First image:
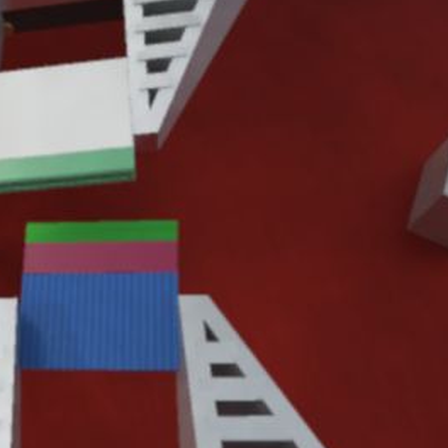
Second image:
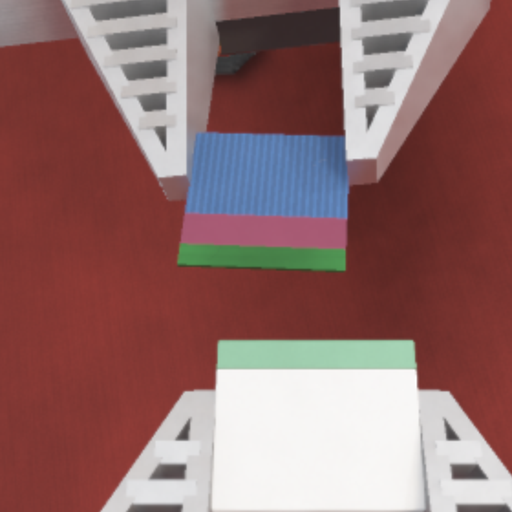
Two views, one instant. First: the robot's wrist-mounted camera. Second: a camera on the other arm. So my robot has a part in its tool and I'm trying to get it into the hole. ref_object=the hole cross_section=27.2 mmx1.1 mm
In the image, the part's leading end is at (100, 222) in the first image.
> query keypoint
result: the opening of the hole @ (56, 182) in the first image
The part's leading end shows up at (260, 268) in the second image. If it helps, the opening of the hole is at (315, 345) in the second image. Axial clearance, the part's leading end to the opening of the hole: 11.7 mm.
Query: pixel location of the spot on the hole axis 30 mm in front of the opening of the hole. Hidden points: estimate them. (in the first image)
(56, 328)

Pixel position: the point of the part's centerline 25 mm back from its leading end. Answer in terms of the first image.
(96, 356)

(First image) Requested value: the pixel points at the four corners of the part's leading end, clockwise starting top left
(29, 223), (173, 220), (173, 222), (30, 225)

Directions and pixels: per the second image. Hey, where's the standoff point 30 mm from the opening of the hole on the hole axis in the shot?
(313, 190)

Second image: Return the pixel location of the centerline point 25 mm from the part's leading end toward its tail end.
(271, 145)

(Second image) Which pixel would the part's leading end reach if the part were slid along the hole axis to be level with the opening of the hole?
(259, 333)

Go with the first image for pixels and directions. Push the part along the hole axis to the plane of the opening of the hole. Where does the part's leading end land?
(98, 167)

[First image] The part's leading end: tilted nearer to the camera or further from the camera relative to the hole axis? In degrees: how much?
nearer, 1°

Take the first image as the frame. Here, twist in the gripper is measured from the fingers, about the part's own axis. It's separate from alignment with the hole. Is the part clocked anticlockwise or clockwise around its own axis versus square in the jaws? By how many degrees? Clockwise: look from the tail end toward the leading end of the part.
anticlockwise, 6°

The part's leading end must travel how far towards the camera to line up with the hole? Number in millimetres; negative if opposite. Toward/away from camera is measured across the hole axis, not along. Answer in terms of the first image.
-4.8

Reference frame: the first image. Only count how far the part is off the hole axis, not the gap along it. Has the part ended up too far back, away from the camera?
No

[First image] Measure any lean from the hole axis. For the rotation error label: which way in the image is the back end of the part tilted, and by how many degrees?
Left, 3°

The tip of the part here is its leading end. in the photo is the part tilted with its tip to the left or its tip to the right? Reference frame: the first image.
right
